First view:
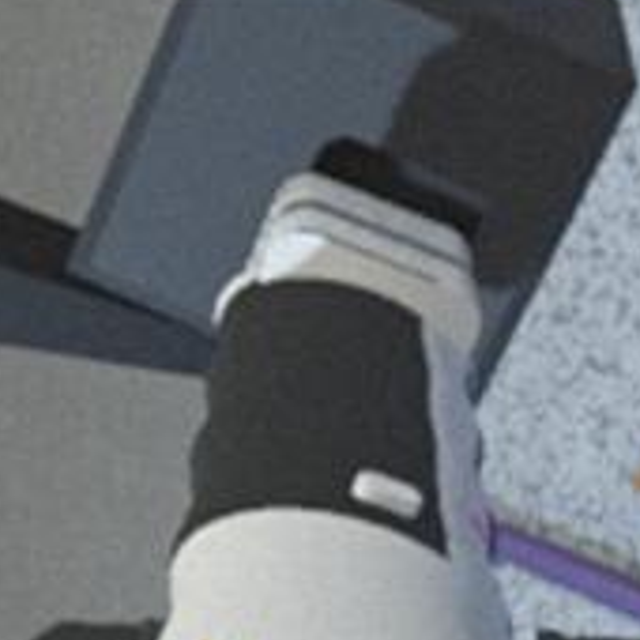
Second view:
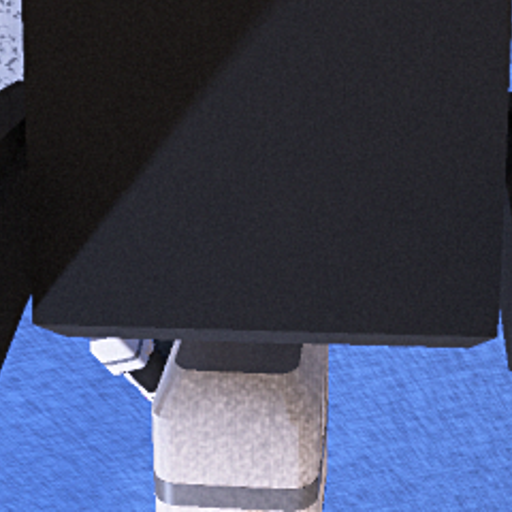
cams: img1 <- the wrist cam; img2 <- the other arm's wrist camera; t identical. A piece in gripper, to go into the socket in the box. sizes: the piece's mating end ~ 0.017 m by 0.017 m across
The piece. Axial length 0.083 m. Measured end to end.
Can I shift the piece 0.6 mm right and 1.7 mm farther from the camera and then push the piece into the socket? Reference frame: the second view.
No. Tilt the piece's tail end 6° closer to the camera, pivoting on its leading end. Then make that move, and push it straight in.
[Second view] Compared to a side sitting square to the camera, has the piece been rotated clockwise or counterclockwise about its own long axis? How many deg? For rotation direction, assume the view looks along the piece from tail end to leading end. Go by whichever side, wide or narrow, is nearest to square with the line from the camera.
9° counterclockwise
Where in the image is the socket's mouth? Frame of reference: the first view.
(377,251)
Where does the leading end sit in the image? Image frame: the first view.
(346,278)
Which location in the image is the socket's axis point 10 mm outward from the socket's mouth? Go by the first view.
(368,280)
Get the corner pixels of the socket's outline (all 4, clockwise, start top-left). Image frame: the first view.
(329,125), (504,208), (424,372), (253,294)
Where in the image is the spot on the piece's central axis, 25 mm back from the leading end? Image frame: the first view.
(345,380)
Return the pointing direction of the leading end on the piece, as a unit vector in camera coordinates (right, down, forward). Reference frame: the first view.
[-0.05, -0.40, 0.91]
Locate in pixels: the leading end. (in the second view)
(243,336)
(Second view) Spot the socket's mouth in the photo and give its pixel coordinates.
(250,233)
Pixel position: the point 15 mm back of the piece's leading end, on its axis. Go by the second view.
(245,457)
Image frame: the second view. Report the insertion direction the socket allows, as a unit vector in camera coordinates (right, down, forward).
[0.02, -0.98, -0.18]
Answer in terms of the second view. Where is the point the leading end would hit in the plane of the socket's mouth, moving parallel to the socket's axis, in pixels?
(243,240)
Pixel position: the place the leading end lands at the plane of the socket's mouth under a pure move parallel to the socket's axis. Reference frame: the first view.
(358,247)
